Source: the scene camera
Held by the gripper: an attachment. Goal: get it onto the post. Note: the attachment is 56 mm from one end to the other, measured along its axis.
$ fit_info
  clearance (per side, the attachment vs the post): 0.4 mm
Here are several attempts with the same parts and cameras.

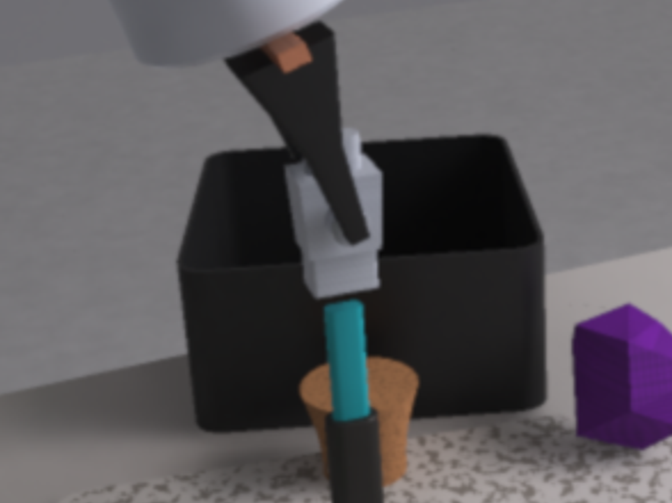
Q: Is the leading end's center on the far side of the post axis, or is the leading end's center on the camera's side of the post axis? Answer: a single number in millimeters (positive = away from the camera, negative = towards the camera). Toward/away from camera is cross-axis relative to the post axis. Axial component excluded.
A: 0.0

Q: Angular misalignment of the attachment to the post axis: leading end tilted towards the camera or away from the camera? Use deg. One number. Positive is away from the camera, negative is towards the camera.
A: 0

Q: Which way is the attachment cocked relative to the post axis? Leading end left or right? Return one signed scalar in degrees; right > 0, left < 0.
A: 0

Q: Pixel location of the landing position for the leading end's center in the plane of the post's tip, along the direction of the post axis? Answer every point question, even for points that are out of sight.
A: [342, 306]

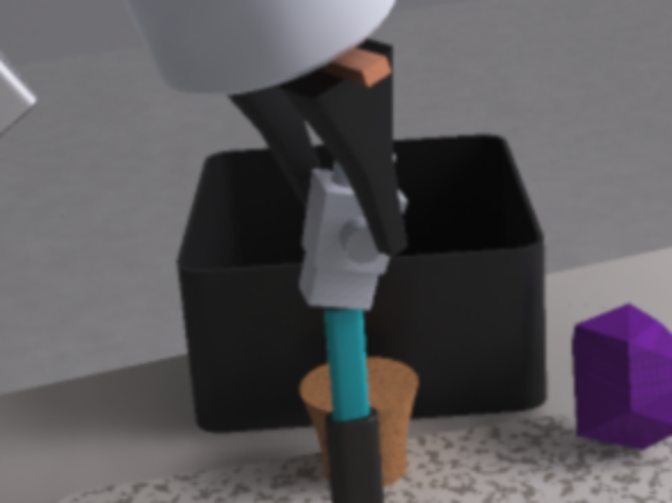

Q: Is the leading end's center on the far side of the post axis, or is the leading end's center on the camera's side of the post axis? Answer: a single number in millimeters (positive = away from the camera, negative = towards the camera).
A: -0.7

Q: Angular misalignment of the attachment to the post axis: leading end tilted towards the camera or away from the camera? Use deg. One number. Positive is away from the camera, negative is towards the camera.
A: -1

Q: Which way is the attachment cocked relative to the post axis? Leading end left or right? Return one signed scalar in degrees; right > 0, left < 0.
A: -16

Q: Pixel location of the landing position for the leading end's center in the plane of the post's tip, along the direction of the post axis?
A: [334, 307]

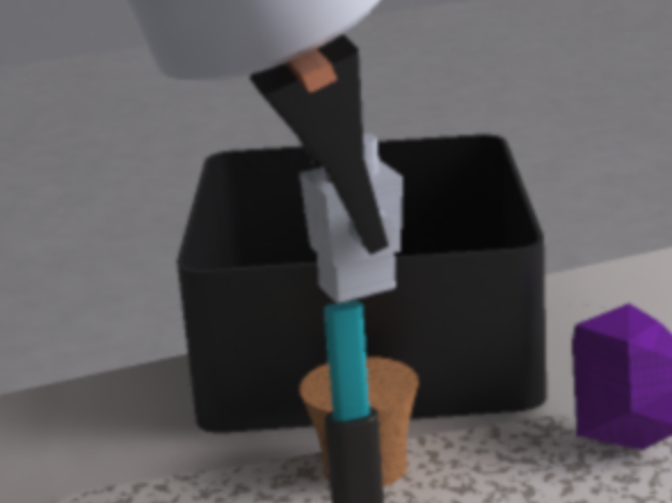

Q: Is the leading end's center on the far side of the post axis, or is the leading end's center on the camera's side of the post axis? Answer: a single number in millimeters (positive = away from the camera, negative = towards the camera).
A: 3.0

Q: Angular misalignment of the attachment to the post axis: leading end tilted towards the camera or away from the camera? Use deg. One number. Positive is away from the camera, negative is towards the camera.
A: 3

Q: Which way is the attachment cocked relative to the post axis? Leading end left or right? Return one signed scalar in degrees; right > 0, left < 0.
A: -1

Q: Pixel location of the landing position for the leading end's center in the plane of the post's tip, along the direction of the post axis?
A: [358, 301]

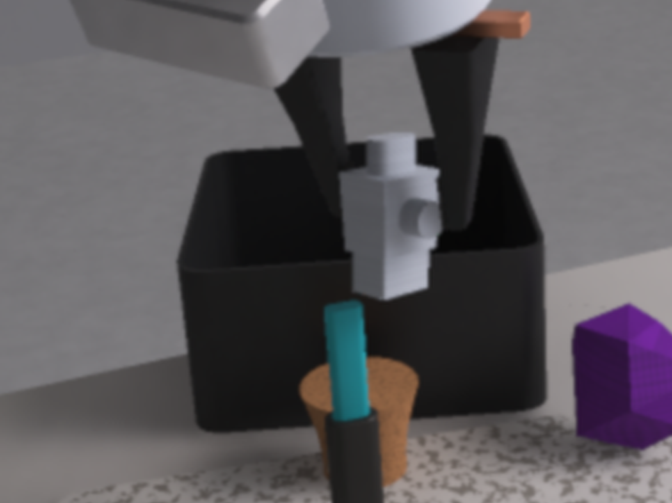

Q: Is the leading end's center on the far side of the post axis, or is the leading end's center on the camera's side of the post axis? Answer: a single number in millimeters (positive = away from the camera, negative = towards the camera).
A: 4.1

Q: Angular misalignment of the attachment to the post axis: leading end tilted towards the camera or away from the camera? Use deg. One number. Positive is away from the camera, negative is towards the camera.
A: -8

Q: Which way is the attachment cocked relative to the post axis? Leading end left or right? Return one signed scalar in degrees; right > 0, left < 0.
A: -4

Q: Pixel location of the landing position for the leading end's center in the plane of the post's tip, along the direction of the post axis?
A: [391, 298]

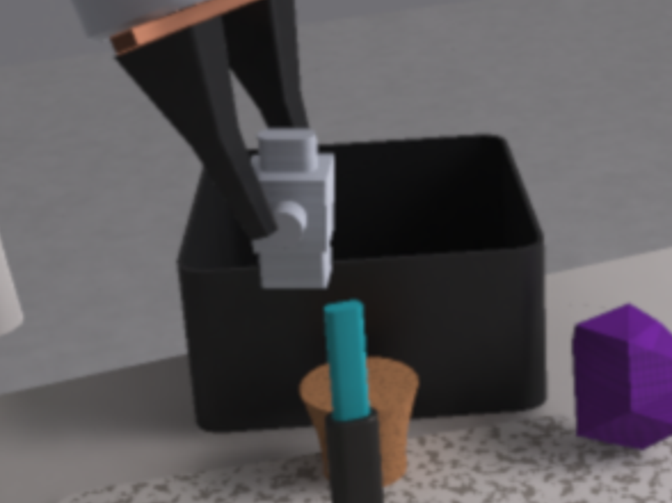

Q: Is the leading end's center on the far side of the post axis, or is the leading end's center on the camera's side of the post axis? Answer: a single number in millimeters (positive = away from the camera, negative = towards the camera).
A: 9.2

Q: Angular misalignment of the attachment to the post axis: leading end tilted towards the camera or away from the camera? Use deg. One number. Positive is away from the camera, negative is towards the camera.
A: 4

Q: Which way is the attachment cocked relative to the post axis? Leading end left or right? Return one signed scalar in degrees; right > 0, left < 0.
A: -1

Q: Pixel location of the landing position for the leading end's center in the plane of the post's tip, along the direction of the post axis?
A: [298, 299]

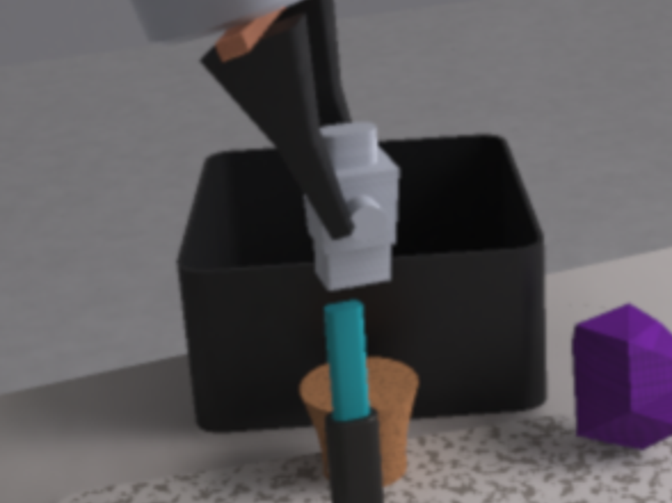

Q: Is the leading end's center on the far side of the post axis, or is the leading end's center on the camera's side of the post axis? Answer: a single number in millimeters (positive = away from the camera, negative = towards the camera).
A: 1.4

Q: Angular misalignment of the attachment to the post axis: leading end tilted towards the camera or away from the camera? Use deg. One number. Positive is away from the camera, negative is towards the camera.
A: 4

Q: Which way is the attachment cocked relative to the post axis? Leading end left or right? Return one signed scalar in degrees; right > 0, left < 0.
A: -2

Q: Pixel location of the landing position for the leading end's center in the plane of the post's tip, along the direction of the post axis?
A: [354, 303]

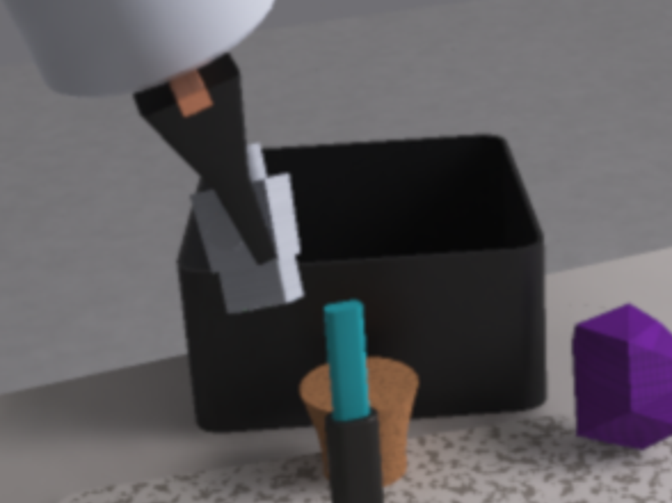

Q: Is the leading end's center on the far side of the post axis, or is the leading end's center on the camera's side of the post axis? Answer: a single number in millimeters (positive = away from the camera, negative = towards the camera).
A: -4.5

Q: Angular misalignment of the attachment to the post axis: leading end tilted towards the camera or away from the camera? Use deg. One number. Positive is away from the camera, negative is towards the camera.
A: -19

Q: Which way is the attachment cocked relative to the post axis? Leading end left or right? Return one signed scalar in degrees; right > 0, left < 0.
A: 7

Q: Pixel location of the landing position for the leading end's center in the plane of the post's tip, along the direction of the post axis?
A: [267, 318]

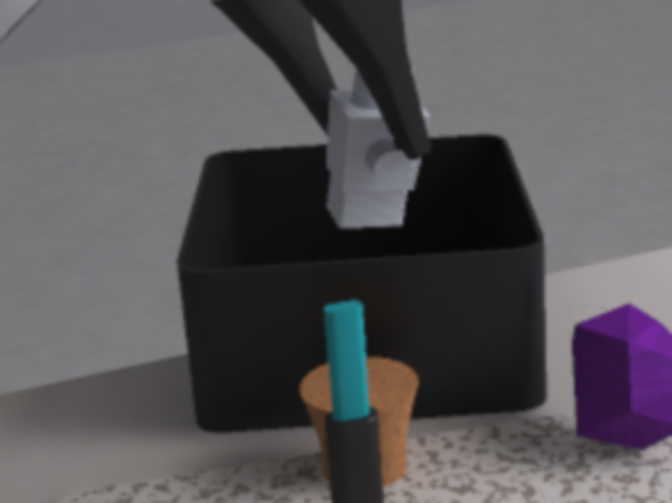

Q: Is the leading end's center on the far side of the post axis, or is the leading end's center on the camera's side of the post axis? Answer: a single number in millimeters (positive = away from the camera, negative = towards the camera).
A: 3.1

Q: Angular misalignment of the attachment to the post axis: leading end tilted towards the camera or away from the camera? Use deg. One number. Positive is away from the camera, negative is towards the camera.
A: 8

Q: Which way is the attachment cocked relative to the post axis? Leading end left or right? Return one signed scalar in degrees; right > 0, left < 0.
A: -11

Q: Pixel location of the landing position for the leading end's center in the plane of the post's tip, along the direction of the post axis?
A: [369, 300]
